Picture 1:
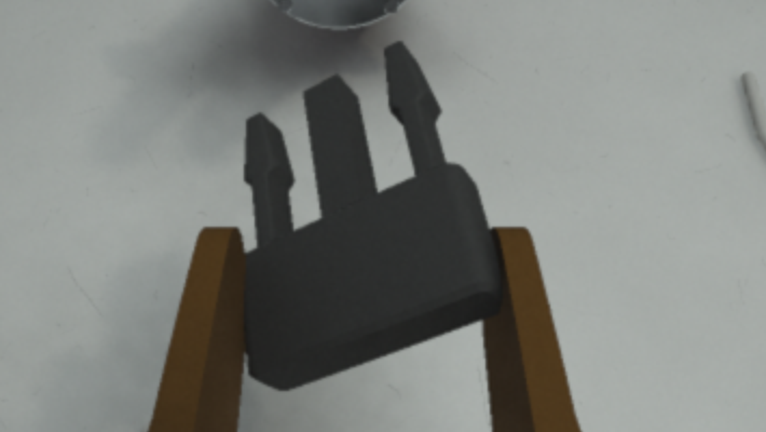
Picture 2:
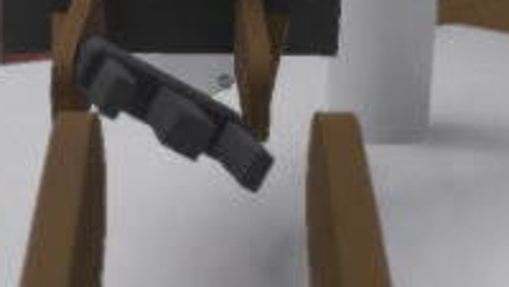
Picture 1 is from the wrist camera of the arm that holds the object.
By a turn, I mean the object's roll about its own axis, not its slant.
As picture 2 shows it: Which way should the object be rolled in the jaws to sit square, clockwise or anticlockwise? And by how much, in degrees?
anticlockwise, 29°
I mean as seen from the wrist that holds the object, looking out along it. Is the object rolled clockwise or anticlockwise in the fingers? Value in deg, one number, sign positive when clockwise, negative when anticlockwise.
-29
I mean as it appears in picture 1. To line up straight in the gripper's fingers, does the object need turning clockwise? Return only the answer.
yes
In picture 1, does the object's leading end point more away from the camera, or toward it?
away
